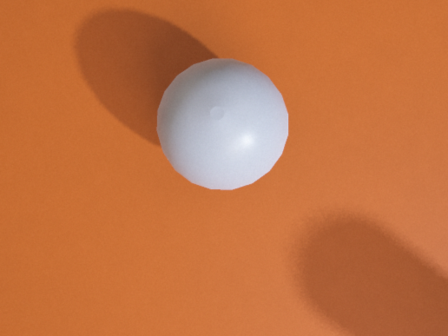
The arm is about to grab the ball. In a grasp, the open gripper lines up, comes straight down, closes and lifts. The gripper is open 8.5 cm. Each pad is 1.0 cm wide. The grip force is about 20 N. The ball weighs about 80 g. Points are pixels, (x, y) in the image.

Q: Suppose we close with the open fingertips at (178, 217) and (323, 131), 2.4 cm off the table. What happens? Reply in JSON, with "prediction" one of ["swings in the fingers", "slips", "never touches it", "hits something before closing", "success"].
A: {"prediction": "slips"}
